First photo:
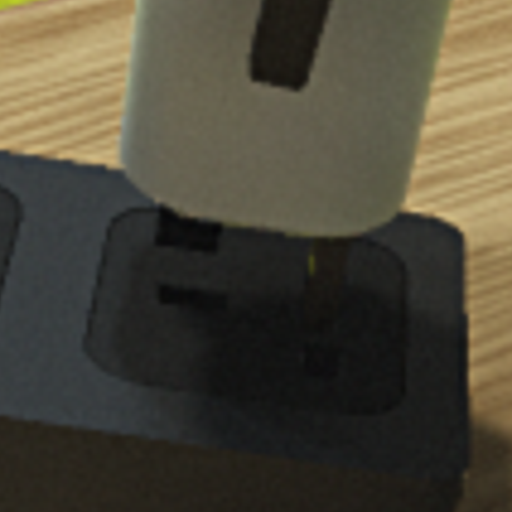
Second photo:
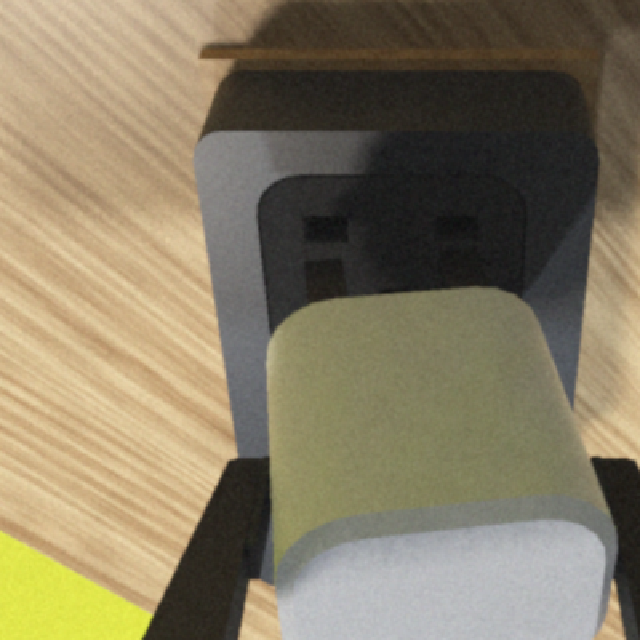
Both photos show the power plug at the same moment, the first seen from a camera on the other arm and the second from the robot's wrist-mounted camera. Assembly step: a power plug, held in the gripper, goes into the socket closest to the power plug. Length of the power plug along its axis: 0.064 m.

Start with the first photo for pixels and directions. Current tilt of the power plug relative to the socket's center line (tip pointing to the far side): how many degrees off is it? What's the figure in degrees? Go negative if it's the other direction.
8
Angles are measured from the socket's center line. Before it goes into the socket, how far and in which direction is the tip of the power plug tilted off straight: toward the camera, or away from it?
8° away from the camera
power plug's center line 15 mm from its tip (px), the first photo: [263, 151]
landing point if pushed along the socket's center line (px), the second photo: [393, 284]
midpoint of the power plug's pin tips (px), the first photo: [246, 251]
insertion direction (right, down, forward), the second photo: [0.00, -0.61, 0.79]
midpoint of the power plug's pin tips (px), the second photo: [391, 309]
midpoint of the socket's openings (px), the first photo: [251, 305]
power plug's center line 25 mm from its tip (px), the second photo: [410, 405]
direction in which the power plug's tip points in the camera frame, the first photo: [-0.11, 0.65, 0.75]
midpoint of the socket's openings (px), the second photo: [393, 276]
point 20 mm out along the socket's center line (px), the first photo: [276, 162]
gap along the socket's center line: 7.4 mm
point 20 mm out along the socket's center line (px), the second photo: [389, 347]
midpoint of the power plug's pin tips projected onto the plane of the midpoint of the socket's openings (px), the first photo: [237, 303]
